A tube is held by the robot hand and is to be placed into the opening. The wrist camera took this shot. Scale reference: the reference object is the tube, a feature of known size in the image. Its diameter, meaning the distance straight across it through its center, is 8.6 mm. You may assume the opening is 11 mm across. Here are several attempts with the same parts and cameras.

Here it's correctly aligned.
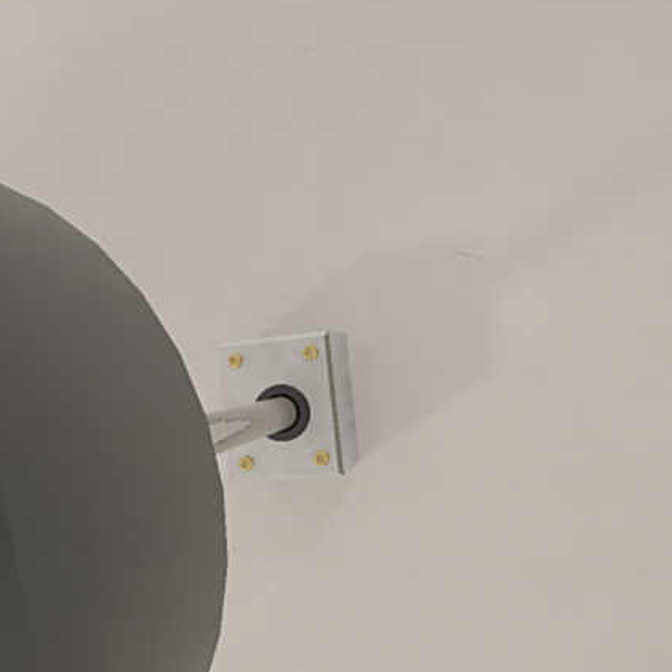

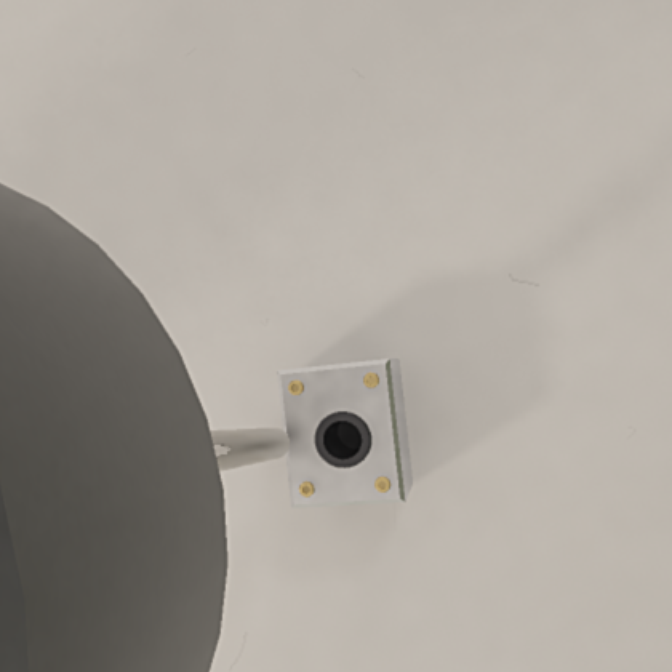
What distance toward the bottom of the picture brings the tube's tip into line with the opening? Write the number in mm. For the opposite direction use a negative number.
-0.6
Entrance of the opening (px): (342, 440)
